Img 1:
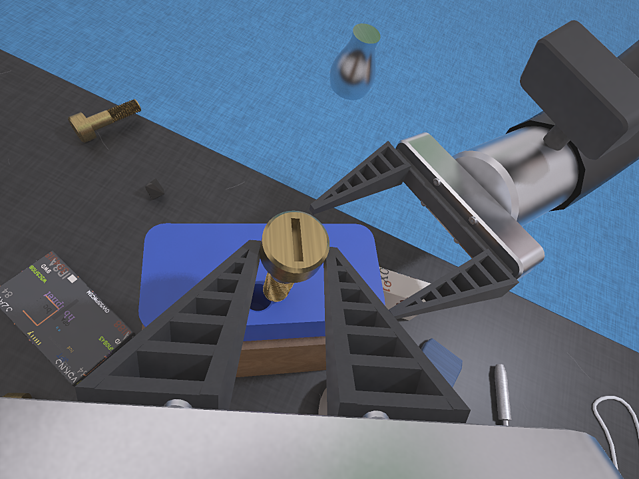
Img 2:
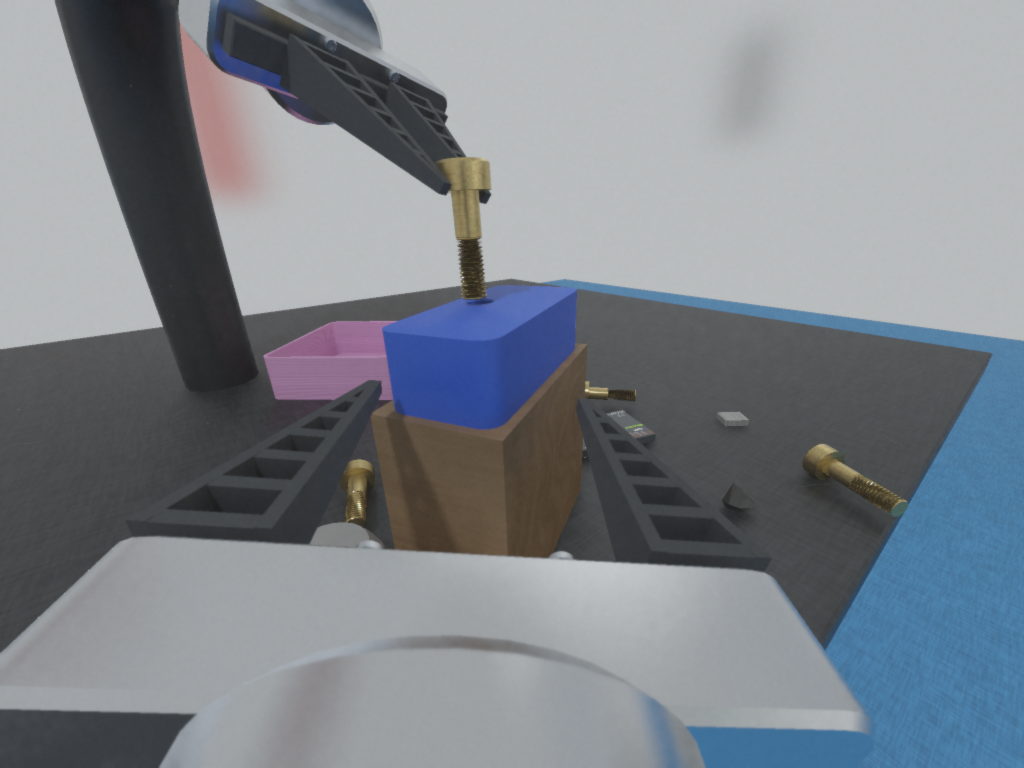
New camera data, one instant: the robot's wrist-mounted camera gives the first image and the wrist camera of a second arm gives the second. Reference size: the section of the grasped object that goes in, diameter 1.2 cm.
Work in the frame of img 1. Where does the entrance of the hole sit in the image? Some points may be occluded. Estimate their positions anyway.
[258, 296]
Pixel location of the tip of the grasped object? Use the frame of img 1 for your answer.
[275, 289]
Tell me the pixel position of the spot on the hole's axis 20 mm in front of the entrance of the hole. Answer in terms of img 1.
[261, 281]
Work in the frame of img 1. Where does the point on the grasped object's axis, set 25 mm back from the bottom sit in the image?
[283, 270]
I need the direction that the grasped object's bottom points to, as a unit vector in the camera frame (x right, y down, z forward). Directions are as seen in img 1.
[-0.23, 0.41, 0.88]
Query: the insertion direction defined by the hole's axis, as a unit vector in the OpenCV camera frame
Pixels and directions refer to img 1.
[-0.21, 0.43, 0.88]
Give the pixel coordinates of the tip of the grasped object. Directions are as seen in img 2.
[474, 297]
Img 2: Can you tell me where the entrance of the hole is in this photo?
[479, 301]
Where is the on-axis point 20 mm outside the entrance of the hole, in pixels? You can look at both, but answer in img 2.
[476, 258]
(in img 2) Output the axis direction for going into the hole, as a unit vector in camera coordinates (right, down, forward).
[0.03, 0.92, 0.39]
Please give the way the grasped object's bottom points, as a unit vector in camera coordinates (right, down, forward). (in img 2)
[0.06, 0.92, 0.39]
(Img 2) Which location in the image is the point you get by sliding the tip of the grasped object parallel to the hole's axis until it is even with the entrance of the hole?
[474, 304]
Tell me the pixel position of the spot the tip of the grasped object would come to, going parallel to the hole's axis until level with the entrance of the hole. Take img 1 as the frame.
[275, 291]
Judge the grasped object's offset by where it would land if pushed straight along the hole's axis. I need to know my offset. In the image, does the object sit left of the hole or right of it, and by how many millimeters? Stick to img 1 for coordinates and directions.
Right of it, 6.9 mm
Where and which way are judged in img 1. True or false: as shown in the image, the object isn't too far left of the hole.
True
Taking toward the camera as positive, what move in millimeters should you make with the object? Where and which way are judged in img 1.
4.1 mm
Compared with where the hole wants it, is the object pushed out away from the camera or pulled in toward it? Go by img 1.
Pushed out
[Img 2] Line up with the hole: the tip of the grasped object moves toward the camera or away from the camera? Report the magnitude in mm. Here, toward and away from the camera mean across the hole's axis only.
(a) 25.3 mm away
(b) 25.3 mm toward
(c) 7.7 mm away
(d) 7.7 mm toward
c
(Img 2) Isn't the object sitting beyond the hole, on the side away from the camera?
No
